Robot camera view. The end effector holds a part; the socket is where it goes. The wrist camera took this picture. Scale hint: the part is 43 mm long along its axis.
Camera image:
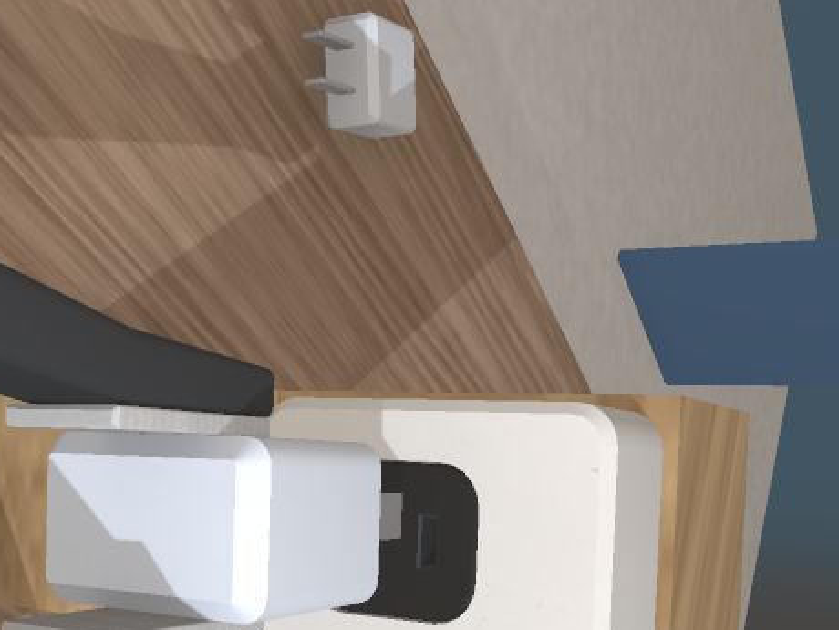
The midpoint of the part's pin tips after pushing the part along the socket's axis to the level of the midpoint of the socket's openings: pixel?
[380, 511]
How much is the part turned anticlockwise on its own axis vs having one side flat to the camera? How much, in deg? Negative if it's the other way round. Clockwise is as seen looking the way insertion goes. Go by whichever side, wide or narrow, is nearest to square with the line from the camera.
-5
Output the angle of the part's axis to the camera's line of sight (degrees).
34
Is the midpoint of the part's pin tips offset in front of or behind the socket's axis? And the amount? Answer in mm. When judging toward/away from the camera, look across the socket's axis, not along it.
1.4 mm behind
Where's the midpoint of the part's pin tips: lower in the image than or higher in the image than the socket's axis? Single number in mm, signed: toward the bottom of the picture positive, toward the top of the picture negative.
-4.1
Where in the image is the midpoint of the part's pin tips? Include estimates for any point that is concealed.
[360, 512]
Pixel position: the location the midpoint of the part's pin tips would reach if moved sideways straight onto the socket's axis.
[370, 541]
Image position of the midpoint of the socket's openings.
[390, 539]
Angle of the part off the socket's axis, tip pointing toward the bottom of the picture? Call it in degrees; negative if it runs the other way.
0
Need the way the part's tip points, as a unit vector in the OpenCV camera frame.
[0.43, -0.01, 0.90]
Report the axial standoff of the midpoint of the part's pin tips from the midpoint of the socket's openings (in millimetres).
5.2
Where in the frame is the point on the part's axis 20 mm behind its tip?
[271, 517]
